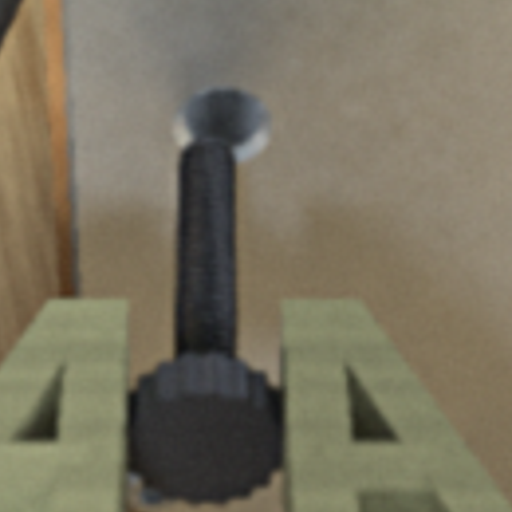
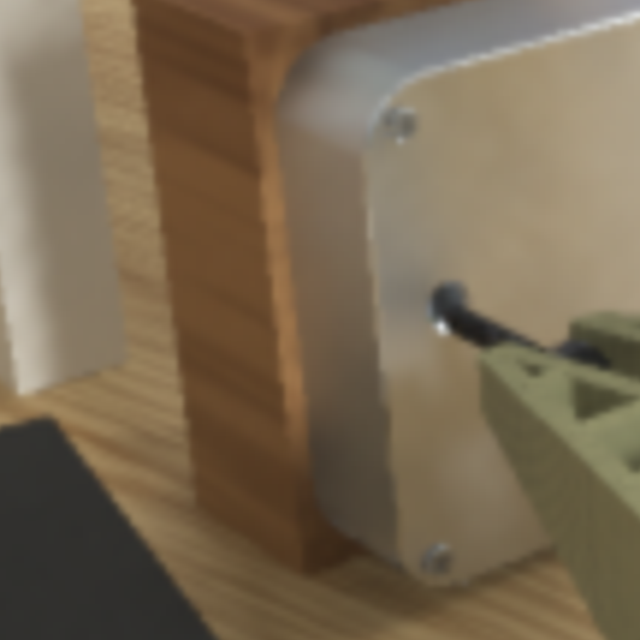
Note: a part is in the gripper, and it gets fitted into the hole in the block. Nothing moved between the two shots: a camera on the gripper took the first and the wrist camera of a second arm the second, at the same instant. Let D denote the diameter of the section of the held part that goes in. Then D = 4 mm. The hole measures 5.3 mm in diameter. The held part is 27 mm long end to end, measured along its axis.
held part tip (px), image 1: (207, 157)
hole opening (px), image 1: (222, 125)
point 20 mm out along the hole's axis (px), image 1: (224, 328)
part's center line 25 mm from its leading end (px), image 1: (204, 429)
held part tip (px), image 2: (455, 318)
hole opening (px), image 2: (448, 305)
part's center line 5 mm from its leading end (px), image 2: (477, 329)
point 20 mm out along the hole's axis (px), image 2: (541, 353)
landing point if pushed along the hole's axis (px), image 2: (442, 311)
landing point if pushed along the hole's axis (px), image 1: (207, 131)
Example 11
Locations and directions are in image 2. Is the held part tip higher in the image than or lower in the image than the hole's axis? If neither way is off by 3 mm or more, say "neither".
neither
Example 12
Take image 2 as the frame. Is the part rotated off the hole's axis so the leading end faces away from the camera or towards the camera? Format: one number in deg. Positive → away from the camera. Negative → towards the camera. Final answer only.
0
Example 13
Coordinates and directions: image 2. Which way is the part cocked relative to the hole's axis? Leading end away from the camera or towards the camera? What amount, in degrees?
0°
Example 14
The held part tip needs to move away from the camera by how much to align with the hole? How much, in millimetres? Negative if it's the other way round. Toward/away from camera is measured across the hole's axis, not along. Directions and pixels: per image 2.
1
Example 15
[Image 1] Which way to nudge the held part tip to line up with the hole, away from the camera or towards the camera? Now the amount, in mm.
0 mm
